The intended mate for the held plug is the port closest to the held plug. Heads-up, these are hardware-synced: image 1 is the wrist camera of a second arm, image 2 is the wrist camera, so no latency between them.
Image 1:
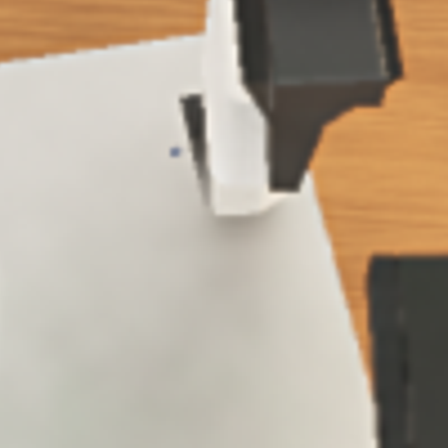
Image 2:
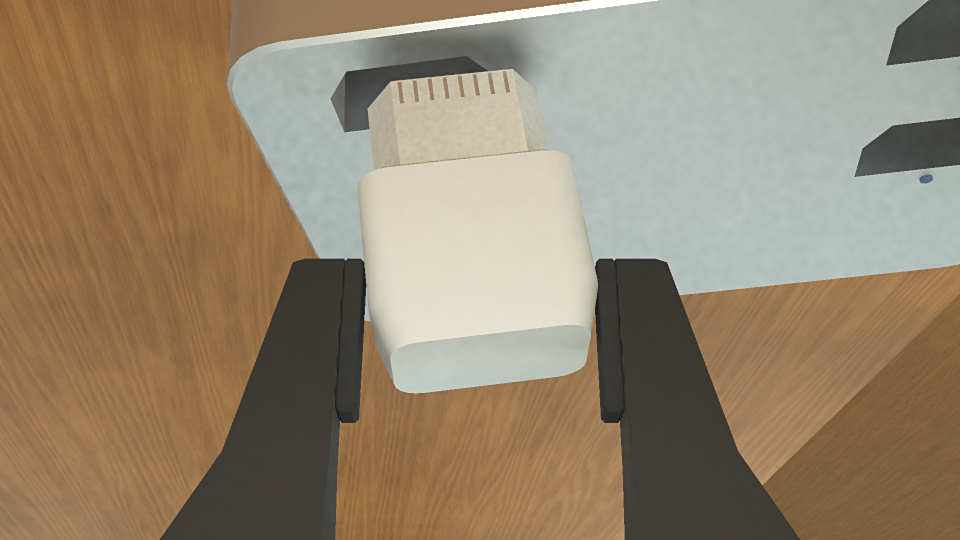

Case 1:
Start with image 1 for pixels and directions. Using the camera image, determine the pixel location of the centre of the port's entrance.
(227, 144)
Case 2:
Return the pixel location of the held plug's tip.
(246, 155)
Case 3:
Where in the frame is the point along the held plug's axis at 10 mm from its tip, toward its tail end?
(251, 127)
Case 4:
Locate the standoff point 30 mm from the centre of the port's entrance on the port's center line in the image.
(237, 41)
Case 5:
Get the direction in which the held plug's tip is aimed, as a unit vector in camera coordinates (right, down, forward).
[-0.05, 0.41, 0.91]
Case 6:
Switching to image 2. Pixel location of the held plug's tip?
(452, 104)
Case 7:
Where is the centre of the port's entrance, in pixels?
(415, 94)
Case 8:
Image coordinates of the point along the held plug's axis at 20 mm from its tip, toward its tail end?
(471, 230)
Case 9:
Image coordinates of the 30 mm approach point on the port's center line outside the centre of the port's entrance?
(420, 287)
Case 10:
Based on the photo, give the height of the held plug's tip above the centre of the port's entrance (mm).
4.0
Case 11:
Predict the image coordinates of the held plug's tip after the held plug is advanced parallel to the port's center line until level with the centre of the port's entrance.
(451, 80)
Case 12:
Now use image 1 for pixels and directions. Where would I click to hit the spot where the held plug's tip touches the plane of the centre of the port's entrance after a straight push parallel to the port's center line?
(245, 168)
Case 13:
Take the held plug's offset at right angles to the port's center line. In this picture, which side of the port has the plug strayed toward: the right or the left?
It has strayed toward the right.
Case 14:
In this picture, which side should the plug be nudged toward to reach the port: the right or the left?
It should be nudged toward the left.
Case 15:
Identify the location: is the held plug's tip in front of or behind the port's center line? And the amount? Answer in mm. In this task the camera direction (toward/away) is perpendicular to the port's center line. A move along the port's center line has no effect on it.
4.5 mm in front
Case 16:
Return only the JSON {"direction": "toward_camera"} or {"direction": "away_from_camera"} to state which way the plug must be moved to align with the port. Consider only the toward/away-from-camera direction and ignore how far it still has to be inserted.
{"direction": "away_from_camera"}
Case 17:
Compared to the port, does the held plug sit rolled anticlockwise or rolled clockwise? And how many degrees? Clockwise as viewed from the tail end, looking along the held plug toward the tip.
8° clockwise
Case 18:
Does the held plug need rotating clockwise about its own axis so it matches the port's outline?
No
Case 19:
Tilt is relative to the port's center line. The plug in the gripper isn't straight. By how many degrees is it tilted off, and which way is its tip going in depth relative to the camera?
4°, tip away from the camera
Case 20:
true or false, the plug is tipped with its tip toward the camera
false
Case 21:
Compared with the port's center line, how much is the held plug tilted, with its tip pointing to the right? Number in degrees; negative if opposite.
-2
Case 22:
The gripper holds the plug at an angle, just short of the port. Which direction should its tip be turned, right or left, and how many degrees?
Right, 2 degrees
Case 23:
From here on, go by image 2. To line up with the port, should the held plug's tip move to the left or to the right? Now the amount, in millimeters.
5.0 mm left
